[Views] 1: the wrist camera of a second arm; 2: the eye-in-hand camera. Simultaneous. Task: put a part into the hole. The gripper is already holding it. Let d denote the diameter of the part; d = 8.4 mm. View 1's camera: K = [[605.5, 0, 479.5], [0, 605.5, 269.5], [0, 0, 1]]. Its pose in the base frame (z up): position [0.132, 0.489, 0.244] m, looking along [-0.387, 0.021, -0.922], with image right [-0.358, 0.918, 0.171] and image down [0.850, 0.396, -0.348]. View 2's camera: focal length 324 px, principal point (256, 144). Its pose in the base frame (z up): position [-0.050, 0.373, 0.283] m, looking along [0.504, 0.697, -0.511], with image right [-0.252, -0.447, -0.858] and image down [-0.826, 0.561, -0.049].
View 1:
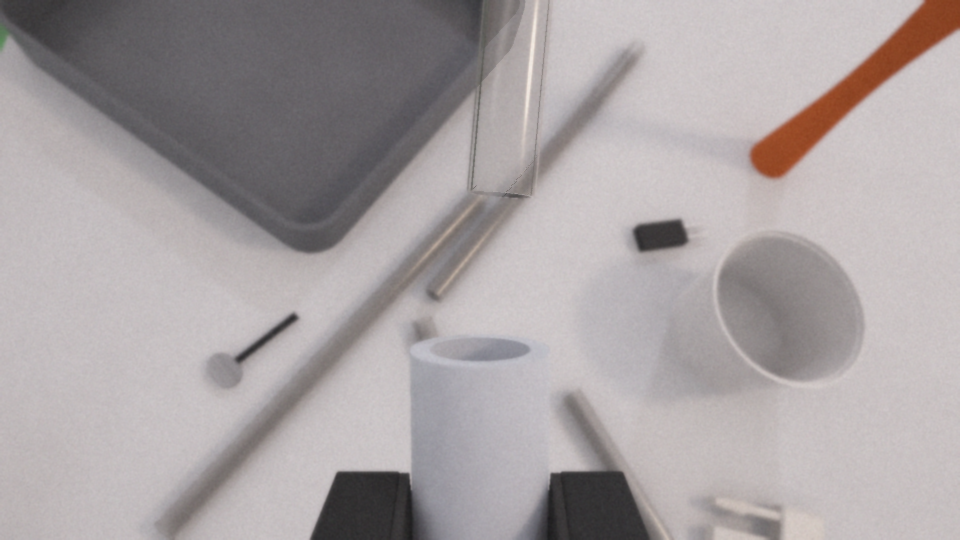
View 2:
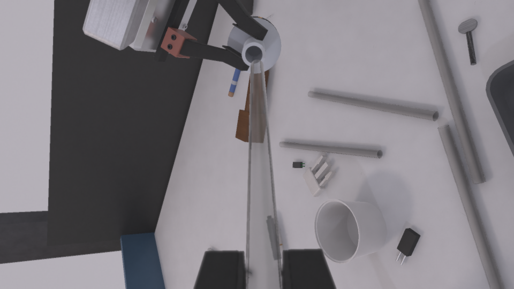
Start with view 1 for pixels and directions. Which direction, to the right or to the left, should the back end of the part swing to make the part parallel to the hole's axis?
left

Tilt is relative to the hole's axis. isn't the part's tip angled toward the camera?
yes

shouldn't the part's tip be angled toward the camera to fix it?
no

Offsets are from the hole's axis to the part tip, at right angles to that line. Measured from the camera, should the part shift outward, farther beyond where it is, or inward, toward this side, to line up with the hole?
Inward

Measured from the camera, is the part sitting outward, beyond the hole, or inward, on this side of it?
Outward

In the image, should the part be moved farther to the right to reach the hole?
No

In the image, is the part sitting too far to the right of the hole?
Yes
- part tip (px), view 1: (500, 194)
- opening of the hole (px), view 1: (479, 348)
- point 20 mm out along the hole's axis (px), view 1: (479, 177)
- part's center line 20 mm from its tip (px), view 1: (515, 27)
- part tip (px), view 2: (257, 66)
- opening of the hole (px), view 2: (253, 54)
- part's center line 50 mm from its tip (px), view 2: (258, 96)
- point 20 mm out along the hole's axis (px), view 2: (253, 60)
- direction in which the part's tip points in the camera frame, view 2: [-0.01, -0.51, 0.86]
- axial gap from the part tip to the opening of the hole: 18.0 mm
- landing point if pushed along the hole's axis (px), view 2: (257, 60)
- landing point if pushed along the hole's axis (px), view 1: (500, 341)
